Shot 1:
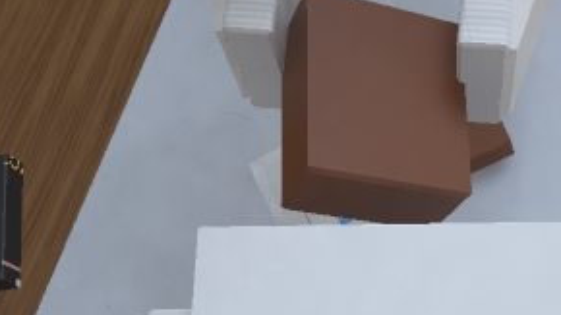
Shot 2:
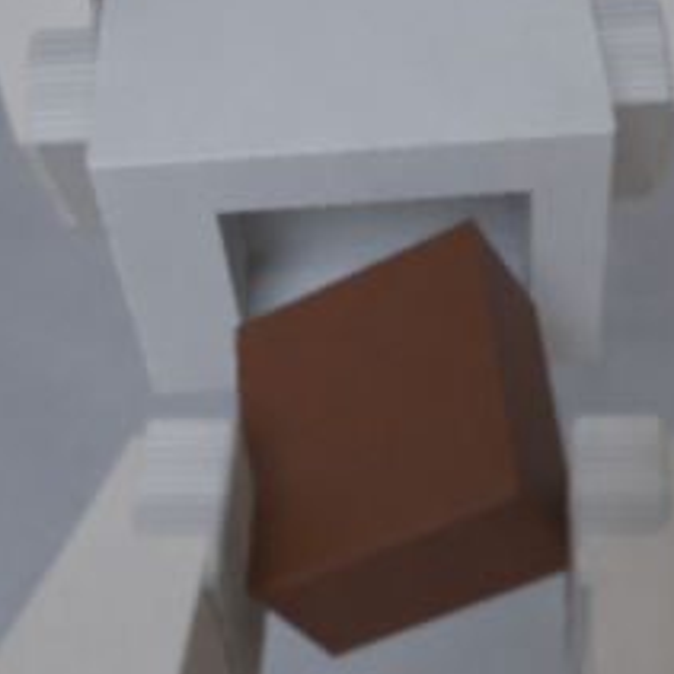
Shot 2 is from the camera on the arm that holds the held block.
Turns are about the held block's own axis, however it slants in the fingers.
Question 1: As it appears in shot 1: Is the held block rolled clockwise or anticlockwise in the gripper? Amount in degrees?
26° clockwise
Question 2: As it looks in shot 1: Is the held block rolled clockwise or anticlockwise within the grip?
Clockwise
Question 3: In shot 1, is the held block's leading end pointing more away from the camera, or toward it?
Toward
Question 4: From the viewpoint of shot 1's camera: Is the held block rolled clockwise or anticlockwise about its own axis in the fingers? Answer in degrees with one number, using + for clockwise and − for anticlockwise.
26
